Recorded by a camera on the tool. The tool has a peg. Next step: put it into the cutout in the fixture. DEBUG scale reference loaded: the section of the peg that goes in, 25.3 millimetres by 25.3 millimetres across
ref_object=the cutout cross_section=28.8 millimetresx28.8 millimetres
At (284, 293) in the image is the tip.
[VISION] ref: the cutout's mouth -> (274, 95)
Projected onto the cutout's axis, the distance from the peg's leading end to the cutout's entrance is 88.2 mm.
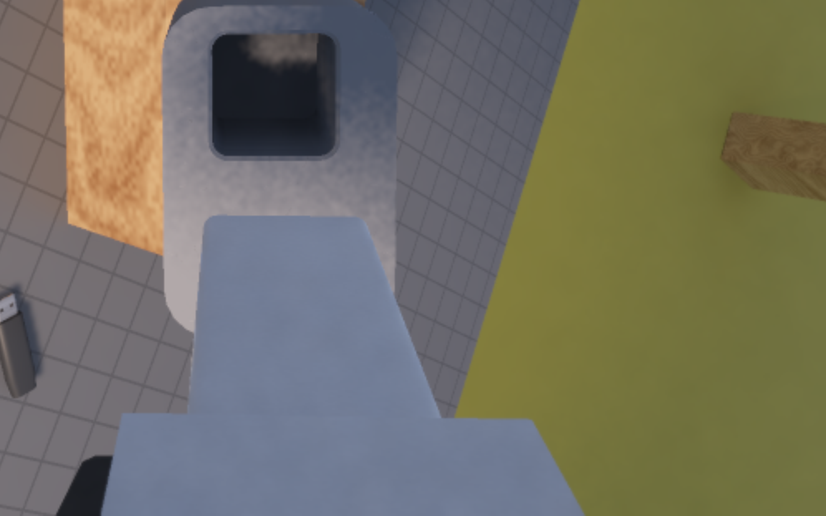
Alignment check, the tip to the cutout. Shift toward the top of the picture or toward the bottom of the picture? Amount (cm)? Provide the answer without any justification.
up, 1.61 cm
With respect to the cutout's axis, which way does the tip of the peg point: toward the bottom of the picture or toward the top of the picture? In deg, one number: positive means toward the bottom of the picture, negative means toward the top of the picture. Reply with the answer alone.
-1
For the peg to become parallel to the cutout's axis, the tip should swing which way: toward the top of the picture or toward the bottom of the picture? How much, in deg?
down, 1°
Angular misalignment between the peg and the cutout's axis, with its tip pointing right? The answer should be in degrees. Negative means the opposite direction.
+1
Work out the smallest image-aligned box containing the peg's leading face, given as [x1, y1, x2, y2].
[208, 218, 361, 366]
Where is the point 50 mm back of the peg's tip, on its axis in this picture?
(304, 453)
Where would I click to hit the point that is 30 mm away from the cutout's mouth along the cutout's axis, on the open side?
(282, 120)
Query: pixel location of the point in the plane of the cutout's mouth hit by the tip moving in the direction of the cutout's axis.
(259, 164)
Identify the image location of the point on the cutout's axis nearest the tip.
(306, 191)
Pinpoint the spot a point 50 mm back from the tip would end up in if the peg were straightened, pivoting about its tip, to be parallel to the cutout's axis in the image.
(313, 444)
